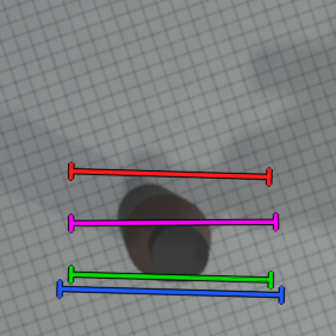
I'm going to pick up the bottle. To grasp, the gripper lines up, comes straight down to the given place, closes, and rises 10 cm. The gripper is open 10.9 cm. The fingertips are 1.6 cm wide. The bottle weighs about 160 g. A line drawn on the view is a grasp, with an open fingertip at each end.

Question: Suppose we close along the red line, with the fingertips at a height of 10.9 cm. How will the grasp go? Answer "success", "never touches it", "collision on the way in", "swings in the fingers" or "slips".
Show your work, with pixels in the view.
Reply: Open fingertips: (71, 171) and (269, 176)
Way in: clear.
Between the pads: nothing. They close 1.0 cm to the side of it.
Answer: never touches it
